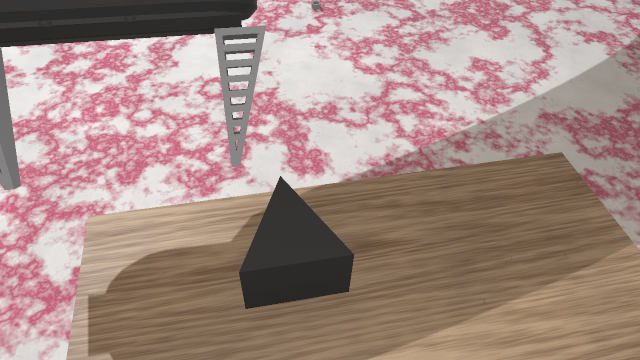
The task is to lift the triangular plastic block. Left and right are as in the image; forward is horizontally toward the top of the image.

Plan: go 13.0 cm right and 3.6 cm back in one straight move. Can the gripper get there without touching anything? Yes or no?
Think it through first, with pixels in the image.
Path of the gripper's tip: [127, 176] to [395, 239]
Height above the table: 7.6 cm to 7.6 cm
Nothing is in the way.
Answer: Yes
